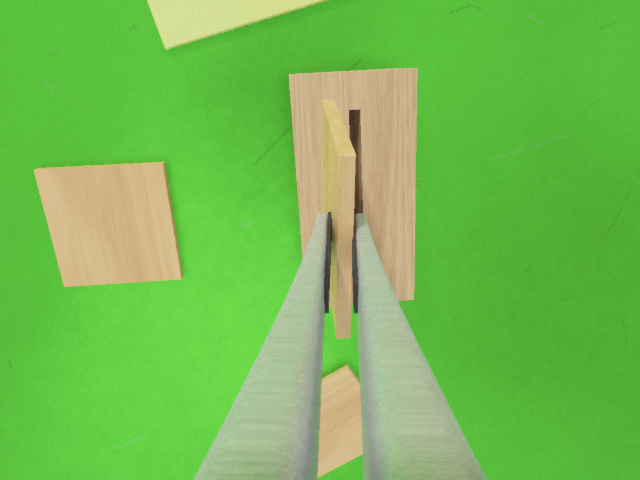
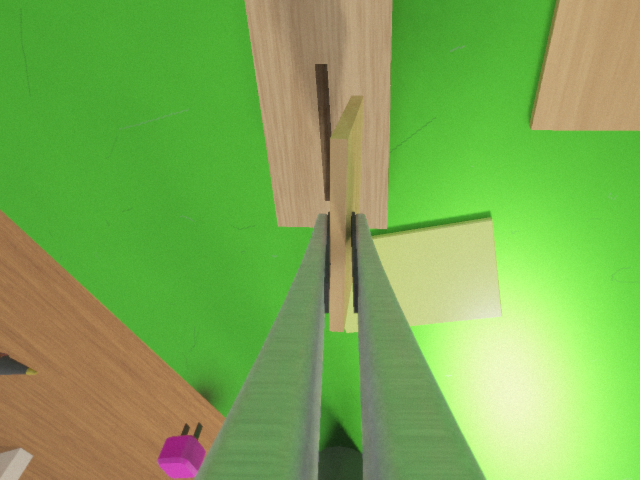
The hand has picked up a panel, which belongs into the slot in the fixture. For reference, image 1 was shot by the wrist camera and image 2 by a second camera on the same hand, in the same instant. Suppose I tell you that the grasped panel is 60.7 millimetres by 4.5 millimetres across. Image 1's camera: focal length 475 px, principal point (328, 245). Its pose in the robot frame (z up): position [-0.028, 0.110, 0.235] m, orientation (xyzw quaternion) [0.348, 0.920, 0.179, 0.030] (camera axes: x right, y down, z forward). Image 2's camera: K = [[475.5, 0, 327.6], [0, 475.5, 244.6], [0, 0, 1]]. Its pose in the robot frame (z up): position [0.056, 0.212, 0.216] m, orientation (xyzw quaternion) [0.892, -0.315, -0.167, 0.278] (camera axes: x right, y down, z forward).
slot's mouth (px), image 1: (356, 181)
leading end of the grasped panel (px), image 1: (327, 177)
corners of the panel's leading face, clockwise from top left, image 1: (321, 99), (334, 99), (333, 244), (322, 244)
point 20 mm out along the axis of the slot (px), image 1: (363, 193)
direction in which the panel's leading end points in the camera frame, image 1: [-0.08, -0.50, 0.86]
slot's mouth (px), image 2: (325, 138)
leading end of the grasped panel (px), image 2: (355, 175)
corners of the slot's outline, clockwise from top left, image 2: (314, 64), (327, 63), (335, 201), (324, 201)
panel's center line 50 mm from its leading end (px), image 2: (341, 230)
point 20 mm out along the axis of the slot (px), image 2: (319, 161)
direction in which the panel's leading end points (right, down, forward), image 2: [0.13, -0.46, 0.88]
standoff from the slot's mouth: 19 mm
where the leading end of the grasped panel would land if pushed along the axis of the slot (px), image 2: (358, 153)
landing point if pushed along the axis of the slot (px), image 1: (324, 168)

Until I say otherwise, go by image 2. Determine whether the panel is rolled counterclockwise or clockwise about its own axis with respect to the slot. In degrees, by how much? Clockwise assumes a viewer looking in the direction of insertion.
clockwise, 2°

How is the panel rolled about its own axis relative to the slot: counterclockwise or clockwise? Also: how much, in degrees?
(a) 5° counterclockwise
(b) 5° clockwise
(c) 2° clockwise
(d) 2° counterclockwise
c

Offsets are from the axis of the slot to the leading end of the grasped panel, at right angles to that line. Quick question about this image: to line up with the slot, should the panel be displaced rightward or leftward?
It should be displaced leftward.

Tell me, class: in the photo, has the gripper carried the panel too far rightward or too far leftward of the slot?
It has carried it too far rightward.

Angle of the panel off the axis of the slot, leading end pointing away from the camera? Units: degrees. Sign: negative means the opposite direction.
9

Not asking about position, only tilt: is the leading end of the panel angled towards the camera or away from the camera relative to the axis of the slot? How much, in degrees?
away, 9°

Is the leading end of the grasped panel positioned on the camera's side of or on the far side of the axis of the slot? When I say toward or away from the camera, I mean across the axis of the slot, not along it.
far side

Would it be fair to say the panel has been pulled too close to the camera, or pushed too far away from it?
pushed

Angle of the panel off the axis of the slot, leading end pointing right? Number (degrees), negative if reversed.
3

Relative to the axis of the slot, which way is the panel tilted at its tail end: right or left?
left
